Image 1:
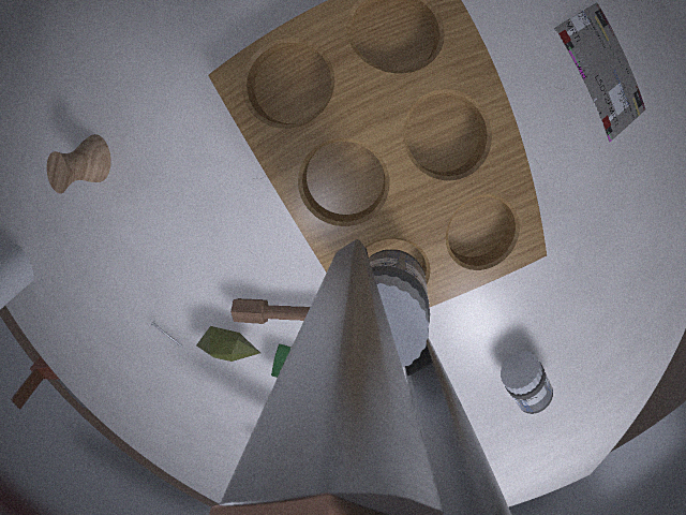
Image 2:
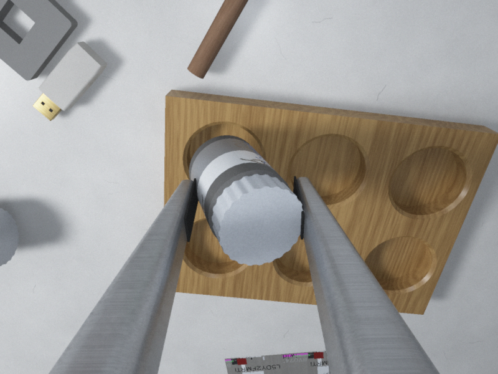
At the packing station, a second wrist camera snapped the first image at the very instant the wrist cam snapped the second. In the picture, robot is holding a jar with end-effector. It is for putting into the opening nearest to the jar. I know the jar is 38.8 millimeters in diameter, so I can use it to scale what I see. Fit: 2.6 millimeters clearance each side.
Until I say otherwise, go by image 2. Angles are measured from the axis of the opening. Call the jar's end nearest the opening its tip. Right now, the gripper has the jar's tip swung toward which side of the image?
Left

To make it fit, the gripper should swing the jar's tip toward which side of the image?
Right
